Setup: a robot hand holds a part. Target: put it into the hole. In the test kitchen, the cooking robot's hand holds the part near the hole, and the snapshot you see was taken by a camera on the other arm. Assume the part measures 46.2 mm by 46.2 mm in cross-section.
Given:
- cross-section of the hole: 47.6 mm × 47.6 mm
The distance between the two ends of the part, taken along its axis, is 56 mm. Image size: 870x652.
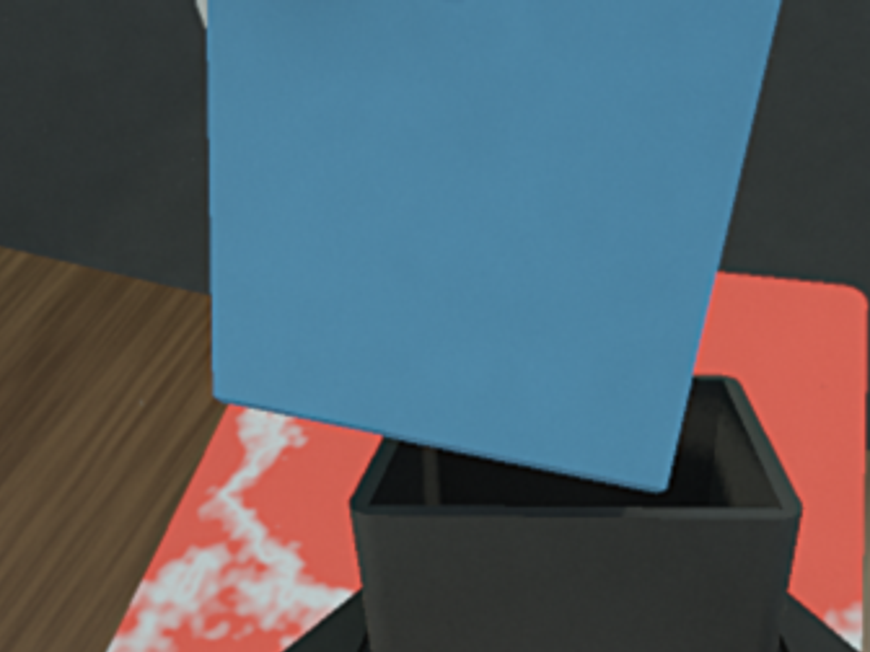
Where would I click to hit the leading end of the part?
(485, 405)

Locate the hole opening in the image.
(576, 431)

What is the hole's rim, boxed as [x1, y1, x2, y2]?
[368, 376, 783, 509]

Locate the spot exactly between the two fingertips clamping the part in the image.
(513, 56)

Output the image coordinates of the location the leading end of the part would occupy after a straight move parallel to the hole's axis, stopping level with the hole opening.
(488, 456)

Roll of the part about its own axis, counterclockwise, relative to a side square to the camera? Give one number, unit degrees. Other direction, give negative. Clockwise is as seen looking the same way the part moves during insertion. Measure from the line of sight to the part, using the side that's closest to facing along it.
-11

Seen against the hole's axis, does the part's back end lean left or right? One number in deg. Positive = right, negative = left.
10

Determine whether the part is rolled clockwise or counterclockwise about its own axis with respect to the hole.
clockwise

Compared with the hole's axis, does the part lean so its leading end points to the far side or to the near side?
near side

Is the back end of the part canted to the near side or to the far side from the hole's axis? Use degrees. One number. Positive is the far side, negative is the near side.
7

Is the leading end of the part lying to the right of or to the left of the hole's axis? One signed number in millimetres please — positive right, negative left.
-11.8

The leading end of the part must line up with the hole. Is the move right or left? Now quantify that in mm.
right, 11.8 mm

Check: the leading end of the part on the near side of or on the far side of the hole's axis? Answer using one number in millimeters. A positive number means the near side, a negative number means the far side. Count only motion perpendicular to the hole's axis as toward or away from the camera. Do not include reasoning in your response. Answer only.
8.7
